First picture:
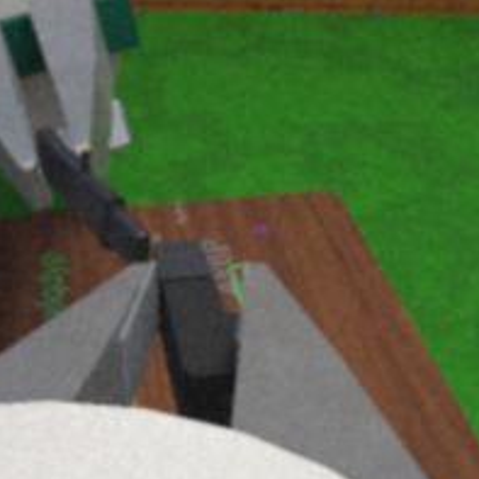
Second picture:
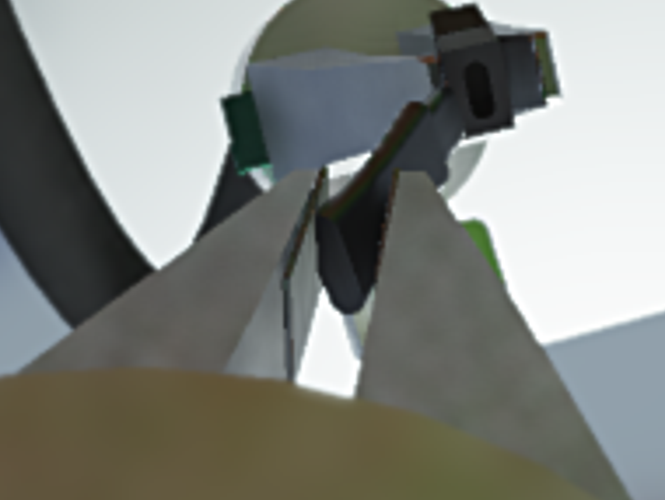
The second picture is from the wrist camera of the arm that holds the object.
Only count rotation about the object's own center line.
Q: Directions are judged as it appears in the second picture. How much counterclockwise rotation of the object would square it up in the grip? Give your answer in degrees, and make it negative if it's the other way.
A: -18
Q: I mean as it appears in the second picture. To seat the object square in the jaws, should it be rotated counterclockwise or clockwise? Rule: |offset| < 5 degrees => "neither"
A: clockwise
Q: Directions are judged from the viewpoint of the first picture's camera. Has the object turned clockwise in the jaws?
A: yes
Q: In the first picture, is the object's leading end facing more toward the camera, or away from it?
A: toward
